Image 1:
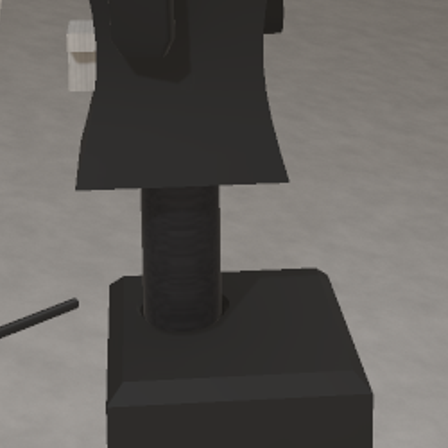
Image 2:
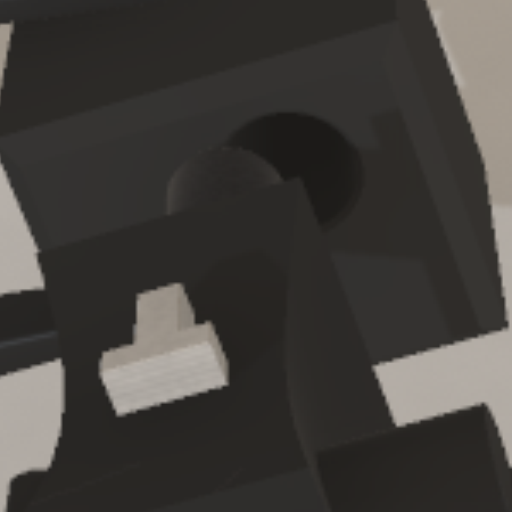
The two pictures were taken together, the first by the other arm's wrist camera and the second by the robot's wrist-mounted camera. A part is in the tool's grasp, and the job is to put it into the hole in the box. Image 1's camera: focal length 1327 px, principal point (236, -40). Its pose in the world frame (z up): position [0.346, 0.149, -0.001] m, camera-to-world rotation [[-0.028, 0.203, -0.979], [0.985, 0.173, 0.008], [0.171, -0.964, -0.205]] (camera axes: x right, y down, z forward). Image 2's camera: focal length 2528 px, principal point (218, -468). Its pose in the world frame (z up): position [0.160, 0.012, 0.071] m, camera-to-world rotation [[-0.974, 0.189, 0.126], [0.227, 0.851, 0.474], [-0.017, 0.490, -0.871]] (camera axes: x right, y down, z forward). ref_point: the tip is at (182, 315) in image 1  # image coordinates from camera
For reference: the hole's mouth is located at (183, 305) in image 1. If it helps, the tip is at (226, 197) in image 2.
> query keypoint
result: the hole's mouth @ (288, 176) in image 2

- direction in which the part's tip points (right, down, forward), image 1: [0.01, 0.99, 0.16]
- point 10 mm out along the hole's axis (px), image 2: (289, 250)
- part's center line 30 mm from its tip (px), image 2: (221, 447)
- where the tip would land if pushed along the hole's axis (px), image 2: (226, 191)
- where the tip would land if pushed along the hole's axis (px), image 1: (182, 322)
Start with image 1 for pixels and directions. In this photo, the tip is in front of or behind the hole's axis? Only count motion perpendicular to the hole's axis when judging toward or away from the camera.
in front
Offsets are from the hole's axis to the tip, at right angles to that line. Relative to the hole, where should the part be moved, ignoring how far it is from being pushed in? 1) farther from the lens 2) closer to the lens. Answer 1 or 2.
1
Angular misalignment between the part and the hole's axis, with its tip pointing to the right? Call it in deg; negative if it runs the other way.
0
